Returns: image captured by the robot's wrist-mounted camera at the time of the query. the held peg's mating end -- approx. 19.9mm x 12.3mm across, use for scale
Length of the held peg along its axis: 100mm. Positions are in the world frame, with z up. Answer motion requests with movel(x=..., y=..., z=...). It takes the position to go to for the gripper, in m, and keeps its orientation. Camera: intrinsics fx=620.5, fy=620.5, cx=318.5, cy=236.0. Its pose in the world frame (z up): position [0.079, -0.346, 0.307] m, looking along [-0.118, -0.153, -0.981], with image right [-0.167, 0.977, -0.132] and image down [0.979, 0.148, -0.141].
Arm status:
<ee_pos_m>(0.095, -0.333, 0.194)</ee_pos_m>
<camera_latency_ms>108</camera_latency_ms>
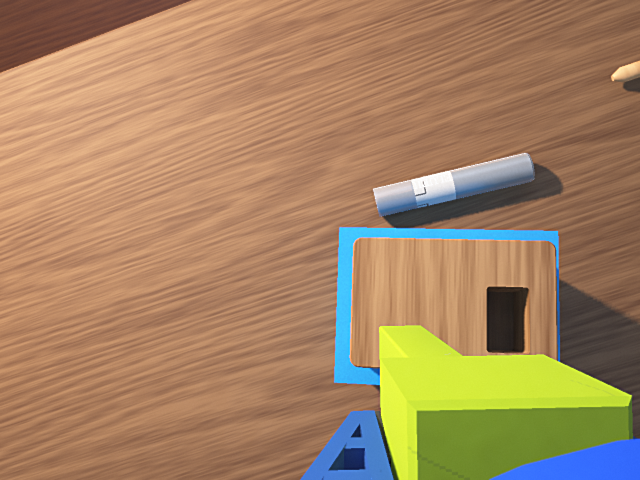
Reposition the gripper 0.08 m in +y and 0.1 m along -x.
movel(x=-0.005, y=-0.253, z=0.194)
